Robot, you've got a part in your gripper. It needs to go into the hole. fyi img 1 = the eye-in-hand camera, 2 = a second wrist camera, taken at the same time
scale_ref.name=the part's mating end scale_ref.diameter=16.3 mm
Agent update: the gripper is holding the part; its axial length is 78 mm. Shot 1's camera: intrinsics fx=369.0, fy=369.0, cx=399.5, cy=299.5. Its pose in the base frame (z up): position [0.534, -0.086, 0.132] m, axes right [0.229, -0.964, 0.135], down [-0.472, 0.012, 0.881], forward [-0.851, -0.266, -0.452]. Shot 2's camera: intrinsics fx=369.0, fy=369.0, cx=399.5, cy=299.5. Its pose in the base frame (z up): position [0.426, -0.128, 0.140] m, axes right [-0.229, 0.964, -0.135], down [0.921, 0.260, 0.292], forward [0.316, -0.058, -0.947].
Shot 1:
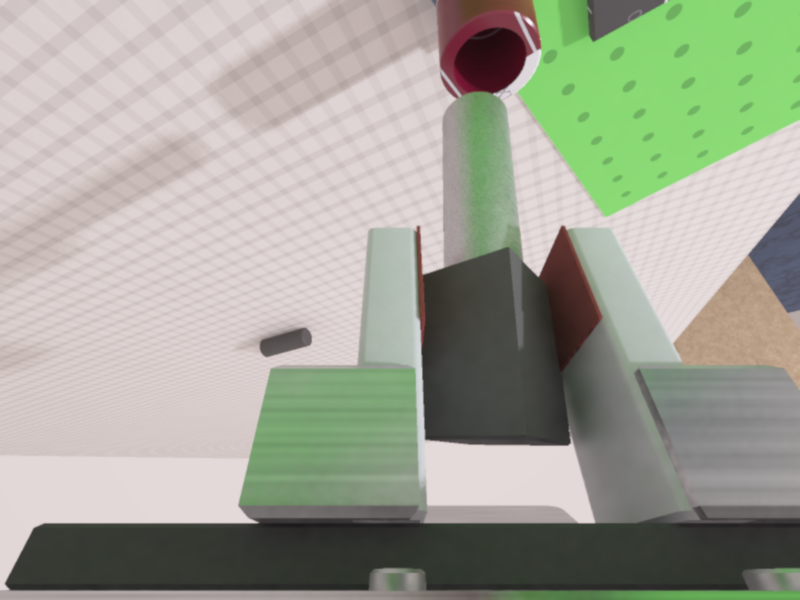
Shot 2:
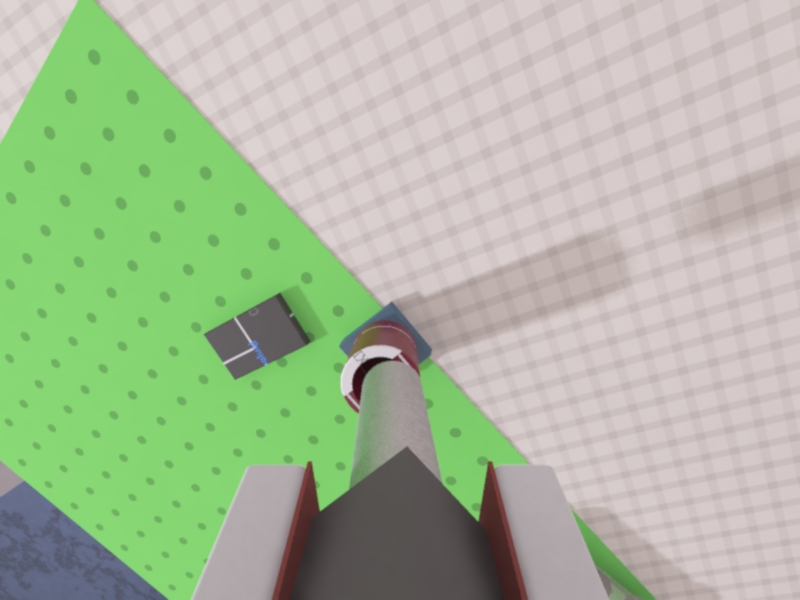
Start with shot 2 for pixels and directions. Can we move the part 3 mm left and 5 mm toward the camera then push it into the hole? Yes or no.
No. That move goes the wrong way. Swing the part's rear end 2° left and 2° toward the camera, pivoting on its tip. Shift the part 3 mm left and 5 mm away from the camera. Then push it straight in.
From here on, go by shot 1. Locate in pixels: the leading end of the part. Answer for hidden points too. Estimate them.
(474, 116)
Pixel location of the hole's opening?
(489, 64)
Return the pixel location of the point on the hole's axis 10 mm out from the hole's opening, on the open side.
(492, 93)
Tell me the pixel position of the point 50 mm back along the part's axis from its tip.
(484, 295)
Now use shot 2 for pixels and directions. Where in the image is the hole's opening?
(380, 384)
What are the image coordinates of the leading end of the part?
(392, 386)
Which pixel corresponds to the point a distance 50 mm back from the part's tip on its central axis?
(398, 543)
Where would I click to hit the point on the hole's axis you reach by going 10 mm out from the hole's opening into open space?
(379, 398)
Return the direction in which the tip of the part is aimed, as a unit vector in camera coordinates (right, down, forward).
[-0.04, -0.23, 0.97]
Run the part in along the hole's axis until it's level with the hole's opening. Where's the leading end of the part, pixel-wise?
(393, 369)
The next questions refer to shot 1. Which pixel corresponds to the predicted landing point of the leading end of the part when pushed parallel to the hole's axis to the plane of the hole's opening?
(470, 81)
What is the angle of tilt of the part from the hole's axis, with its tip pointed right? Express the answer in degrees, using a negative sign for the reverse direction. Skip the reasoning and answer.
1
